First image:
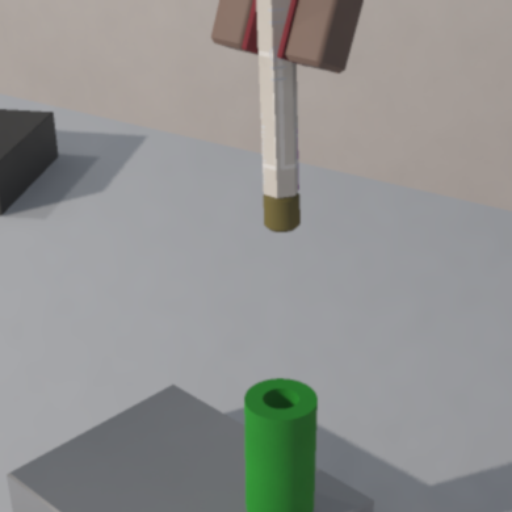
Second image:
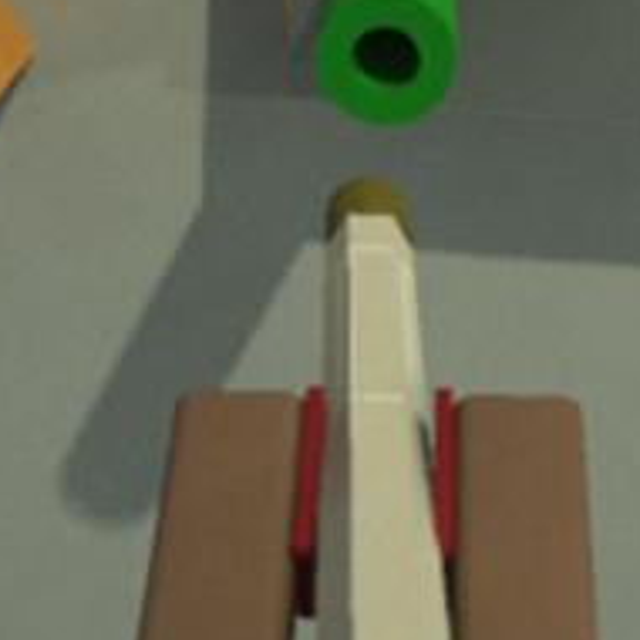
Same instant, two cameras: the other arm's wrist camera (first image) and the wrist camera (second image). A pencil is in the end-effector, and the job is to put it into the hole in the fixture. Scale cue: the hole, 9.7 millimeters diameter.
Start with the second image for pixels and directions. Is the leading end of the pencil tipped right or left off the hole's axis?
left
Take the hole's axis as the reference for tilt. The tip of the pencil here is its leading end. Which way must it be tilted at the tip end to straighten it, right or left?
right
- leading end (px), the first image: [282, 227]
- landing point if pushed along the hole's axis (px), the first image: [280, 398]
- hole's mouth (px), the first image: [280, 398]
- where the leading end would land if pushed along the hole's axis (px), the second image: [385, 60]
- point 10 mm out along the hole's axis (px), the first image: [281, 367]
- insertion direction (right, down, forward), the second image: [0.00, -0.37, 0.93]
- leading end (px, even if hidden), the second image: [367, 210]
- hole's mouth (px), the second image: [385, 59]
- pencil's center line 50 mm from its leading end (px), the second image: [377, 504]
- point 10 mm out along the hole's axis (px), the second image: [382, 84]
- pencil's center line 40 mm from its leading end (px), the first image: [277, 57]
